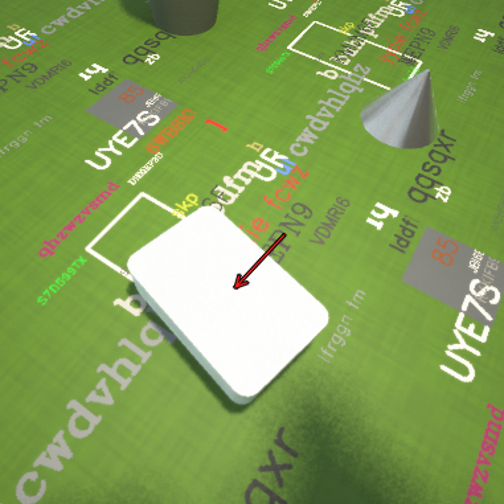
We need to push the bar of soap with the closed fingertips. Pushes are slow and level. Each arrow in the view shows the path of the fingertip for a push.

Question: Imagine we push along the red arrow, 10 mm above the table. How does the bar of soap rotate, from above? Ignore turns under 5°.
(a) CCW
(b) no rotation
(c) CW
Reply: b
